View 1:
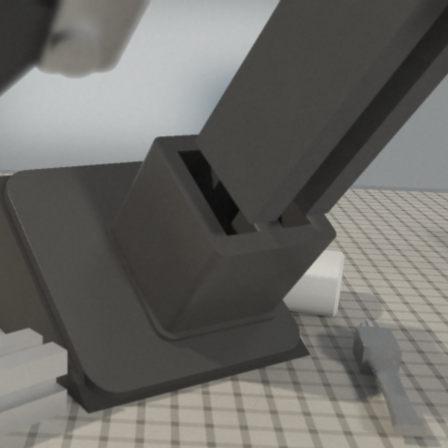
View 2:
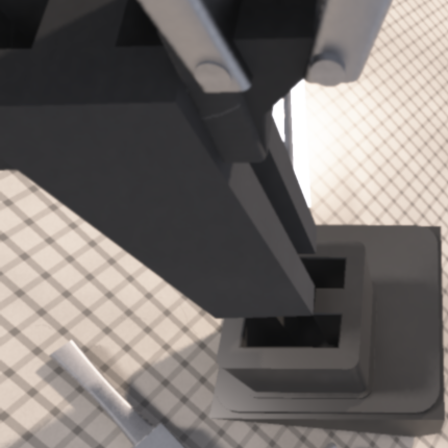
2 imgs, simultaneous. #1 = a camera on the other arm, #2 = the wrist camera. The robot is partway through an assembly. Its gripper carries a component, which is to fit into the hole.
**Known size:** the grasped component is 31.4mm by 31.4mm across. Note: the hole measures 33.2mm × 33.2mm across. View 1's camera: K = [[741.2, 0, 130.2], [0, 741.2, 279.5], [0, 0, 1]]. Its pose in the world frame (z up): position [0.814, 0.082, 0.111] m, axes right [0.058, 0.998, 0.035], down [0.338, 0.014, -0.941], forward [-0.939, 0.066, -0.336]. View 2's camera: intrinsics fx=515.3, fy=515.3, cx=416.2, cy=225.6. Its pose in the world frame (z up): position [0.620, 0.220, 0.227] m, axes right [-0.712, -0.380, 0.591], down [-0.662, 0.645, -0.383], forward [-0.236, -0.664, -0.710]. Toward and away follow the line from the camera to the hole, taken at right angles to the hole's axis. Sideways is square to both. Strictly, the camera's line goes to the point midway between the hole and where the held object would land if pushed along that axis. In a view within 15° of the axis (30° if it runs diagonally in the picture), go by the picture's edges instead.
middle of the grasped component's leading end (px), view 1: (261, 177)
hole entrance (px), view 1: (245, 187)
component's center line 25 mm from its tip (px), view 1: (309, 112)
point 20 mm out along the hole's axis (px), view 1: (276, 141)
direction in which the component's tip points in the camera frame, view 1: [-0.38, 0.60, 0.70]
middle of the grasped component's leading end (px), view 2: (268, 271)
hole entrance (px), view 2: (294, 300)
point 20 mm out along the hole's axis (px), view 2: (282, 278)
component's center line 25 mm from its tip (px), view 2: (247, 242)
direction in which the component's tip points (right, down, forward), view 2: [-0.01, 0.42, 0.91]
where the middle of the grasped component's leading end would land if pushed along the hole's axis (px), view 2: (277, 285)
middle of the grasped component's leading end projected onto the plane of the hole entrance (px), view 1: (242, 206)
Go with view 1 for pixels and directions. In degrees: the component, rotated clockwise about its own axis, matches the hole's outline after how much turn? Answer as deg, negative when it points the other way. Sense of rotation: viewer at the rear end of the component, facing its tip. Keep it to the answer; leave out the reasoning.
3
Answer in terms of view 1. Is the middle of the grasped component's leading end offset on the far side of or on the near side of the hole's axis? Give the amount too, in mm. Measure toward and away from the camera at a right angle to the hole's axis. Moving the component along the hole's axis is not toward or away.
9 mm to the near side
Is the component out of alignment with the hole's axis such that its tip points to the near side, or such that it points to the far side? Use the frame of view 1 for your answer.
near side
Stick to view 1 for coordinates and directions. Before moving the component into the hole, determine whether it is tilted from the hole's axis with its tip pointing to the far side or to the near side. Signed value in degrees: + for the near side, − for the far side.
3
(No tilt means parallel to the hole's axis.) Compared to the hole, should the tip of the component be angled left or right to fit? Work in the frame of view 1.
Right.
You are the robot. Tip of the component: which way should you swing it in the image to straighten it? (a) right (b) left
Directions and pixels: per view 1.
a
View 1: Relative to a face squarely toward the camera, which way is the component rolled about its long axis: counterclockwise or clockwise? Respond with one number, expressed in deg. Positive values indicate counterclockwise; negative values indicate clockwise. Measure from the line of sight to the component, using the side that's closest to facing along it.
-33
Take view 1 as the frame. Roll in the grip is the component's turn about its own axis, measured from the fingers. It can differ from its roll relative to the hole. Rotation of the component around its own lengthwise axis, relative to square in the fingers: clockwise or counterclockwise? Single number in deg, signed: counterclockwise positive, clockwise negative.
0
